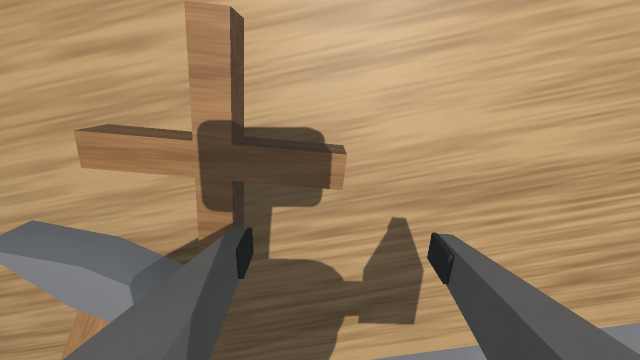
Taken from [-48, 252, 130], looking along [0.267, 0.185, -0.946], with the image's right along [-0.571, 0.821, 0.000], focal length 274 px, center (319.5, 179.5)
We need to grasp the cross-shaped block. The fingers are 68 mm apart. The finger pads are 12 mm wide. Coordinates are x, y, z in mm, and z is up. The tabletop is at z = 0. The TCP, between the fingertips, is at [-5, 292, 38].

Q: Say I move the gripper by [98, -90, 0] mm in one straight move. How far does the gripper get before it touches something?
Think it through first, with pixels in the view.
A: Path of the gripper's tip: [341, 242] to [32, 302]
Height above the table: 38 mm to 38 mm
Nothing is in the way.
Answer: All the way

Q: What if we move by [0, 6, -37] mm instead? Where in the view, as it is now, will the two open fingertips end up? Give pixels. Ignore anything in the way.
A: [279, 207] and [410, 211]
